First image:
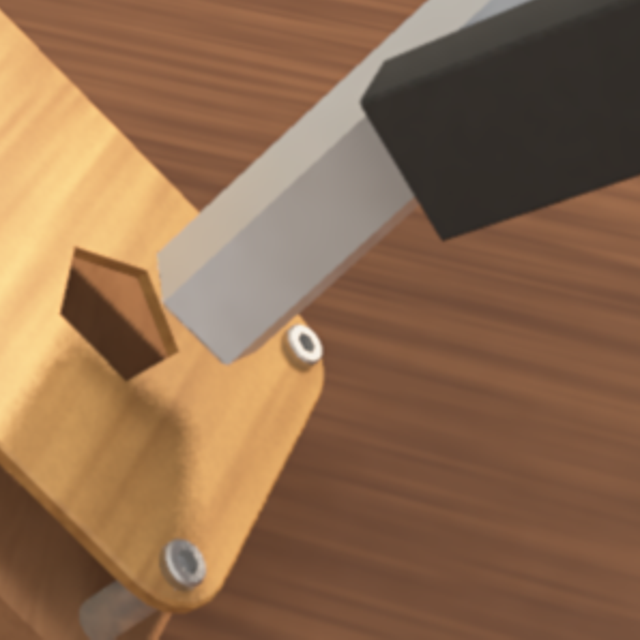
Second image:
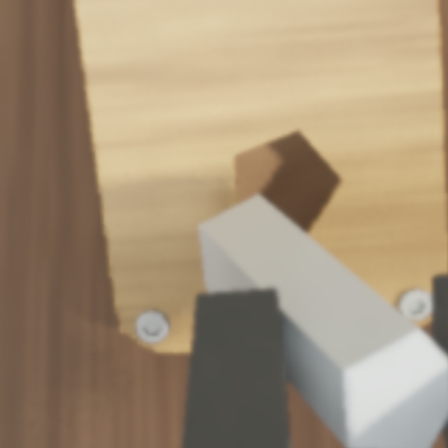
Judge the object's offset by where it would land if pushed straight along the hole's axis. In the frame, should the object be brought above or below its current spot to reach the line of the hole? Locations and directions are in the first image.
Above
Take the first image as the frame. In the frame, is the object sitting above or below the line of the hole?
Below
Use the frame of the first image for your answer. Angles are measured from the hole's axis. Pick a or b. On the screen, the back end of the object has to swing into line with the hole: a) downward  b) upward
a
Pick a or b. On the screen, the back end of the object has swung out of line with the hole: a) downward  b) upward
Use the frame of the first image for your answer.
b
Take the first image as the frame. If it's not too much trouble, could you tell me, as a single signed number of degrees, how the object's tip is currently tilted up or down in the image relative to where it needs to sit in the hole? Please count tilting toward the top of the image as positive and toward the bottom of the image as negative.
-5°
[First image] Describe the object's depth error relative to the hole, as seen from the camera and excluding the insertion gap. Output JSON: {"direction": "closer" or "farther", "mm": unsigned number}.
{"direction": "closer", "mm": 5.3}
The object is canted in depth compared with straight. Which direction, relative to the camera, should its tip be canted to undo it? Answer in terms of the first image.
Away from the camera
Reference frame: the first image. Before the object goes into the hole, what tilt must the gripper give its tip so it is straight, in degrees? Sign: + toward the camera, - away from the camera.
-17°
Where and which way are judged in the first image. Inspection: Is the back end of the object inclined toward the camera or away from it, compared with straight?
The back end is inclined 17° away from the camera.
